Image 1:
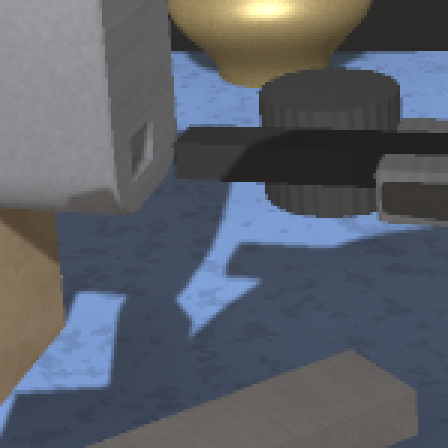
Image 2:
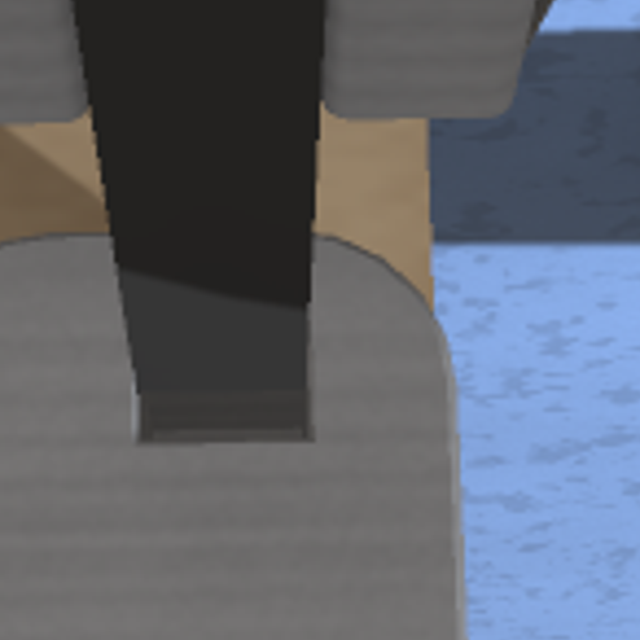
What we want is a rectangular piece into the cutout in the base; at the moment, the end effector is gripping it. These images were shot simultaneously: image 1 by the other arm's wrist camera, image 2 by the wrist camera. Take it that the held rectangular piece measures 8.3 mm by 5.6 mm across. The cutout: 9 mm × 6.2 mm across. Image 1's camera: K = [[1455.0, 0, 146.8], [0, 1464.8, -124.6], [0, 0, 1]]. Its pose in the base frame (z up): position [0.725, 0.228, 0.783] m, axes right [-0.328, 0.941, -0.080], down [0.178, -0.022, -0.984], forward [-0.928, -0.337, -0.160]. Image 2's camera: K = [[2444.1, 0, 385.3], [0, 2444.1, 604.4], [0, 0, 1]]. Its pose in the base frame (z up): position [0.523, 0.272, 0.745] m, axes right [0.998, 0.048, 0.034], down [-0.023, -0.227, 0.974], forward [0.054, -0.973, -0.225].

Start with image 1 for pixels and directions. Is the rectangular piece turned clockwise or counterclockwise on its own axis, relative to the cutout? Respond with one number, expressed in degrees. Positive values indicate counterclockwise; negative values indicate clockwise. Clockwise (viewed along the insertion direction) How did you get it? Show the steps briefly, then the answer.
Across its tip, its midline runs from (181, 134) to (184, 168)
Matched to the cutout, that would run from (181, 134) to (184, 168)
So it's rolled about 0°
Final answer: 0
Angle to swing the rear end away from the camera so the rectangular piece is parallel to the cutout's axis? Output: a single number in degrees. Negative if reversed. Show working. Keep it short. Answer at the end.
Tip at (182, 151)
20 mm back along its center line: (309, 156)
If it were straight, that would be at (309, 157)
The difference has a component of 0.1 px toward the camera
At about 1.55 px/mm, that's 0.1 / 1.55 = 0.1 mm
Its rear end leans asin(0.1 / 20) = 0° that way
Final answer: 0
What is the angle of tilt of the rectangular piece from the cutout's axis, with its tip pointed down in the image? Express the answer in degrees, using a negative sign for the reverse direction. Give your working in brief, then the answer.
Tip at (182, 151)
20 mm back along its center line: (309, 156)
If it were straight, that would be at (309, 157)
The difference has a component of 0.8 px up in the image
At about 6.83 px/mm, that's 0.8 / 6.83 = 0.1 mm
Its rear end leans asin(0.1 / 20) = 0° that way
Final answer: 0
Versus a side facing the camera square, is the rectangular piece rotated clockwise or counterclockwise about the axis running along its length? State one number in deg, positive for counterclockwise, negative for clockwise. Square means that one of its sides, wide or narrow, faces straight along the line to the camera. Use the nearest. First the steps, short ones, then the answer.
Across its tip, its midline runs from (181, 134) to (184, 168)
Square to the camera, that would run from (183, 132) to (182, 170)
So it's rolled about 21° counterclockwise
Final answer: 21
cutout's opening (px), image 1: (142, 149)
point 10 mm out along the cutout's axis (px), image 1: (203, 152)
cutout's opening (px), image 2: (222, 381)
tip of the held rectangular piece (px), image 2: (220, 339)
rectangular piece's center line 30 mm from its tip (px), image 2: (206, 82)
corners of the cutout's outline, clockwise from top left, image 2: (136, 327), (306, 324), (309, 436), (137, 439)
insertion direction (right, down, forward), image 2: [-0.05, 0.23, 0.97]
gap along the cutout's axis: 6.6 mm
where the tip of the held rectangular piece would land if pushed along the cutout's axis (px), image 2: (222, 381)
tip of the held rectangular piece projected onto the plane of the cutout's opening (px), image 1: (142, 149)
